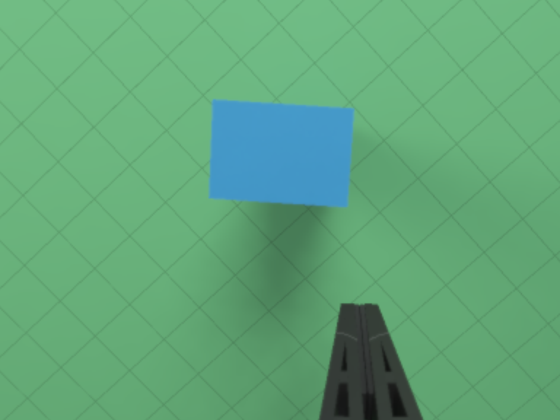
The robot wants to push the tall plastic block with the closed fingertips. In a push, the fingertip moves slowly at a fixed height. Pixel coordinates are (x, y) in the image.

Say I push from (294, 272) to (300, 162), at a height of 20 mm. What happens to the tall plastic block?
It slides along with almost no turn.
